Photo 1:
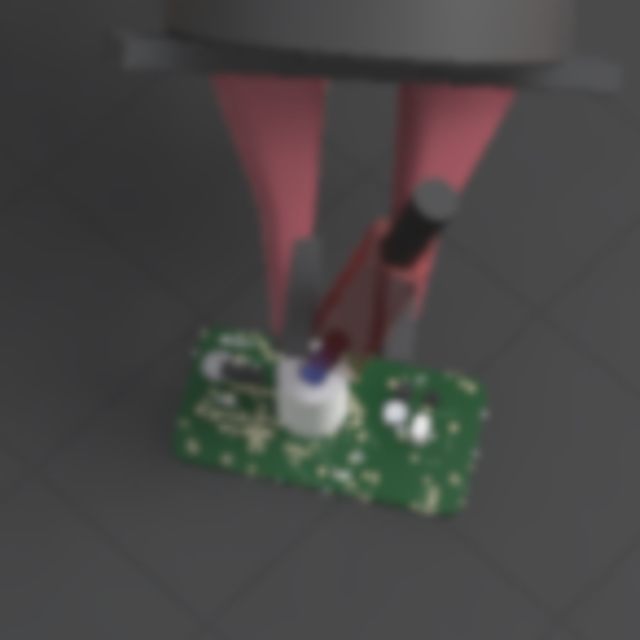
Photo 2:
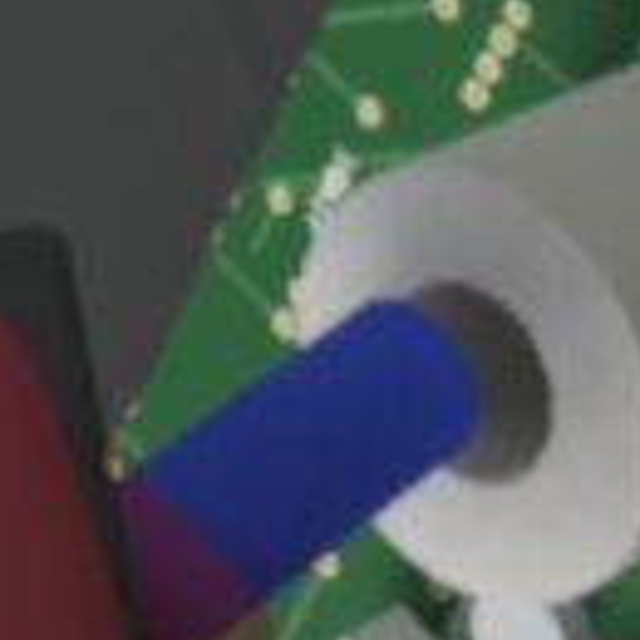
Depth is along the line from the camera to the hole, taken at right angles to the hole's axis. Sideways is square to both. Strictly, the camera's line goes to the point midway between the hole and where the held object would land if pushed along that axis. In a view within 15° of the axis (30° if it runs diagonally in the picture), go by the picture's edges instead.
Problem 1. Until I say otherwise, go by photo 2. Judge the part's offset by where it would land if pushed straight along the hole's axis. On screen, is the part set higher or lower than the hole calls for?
higher
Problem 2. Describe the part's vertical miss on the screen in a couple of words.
Too far up
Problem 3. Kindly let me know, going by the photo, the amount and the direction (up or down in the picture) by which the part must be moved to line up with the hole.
Down, 1 mm
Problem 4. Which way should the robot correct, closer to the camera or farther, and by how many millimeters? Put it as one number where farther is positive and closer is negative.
-1 mm
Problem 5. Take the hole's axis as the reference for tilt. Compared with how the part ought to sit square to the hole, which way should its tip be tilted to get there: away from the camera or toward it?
Away from the camera
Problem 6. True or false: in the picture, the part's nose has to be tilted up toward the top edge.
False
